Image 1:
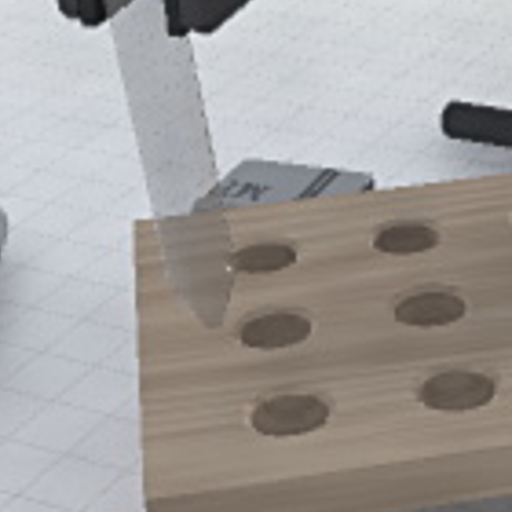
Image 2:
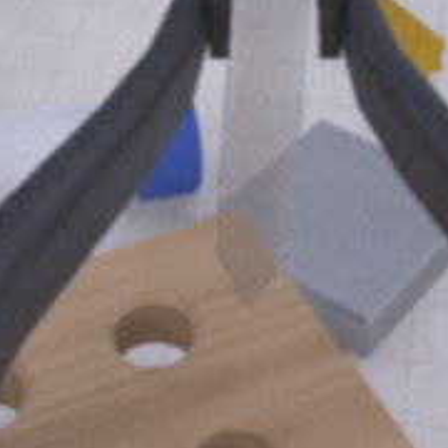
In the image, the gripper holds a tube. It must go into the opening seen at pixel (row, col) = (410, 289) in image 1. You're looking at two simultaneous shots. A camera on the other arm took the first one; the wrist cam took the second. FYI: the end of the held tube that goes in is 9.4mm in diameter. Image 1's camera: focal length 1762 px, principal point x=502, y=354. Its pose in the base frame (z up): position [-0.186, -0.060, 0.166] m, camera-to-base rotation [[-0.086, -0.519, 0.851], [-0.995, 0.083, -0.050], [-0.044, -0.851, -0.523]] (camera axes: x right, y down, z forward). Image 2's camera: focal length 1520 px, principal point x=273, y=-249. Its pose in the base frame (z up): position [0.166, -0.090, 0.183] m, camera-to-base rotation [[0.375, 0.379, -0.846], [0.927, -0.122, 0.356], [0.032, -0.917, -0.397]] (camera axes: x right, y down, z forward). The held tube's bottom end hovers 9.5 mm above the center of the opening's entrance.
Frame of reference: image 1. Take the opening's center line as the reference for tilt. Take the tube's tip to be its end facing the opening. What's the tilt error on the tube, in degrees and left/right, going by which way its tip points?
3.0° right
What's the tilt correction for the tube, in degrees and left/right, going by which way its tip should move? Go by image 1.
3.0° left
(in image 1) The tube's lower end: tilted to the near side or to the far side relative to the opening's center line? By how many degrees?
Far side, 1.4°
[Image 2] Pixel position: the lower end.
x=248, y=299
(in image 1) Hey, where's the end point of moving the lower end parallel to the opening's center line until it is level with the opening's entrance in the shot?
x=222, y=382
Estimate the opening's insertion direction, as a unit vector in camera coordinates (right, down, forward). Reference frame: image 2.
[-0.03, 0.92, 0.40]
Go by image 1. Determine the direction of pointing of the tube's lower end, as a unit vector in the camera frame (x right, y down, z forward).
[0.09, 0.83, 0.55]
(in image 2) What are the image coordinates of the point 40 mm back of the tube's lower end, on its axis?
x=268, y=25
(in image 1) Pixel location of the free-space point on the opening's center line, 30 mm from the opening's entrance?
x=264, y=216
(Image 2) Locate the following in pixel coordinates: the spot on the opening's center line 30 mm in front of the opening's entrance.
x=154, y=143
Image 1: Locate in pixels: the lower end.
x=213, y=325
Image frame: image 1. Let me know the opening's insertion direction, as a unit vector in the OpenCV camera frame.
[0.04, 0.85, 0.52]
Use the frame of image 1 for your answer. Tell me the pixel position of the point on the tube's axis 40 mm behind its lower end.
x=156, y=60
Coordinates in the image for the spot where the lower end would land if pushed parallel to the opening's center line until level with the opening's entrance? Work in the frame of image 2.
x=246, y=356
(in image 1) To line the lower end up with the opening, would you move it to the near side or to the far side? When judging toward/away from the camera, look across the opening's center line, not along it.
Near side
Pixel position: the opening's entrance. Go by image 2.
x=154, y=328
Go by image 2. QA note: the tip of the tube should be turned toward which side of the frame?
Right
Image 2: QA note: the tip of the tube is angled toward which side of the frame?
Left
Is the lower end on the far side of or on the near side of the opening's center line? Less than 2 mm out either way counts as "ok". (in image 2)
Near side
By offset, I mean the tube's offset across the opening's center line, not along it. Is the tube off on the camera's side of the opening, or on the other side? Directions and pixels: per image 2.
the camera's side
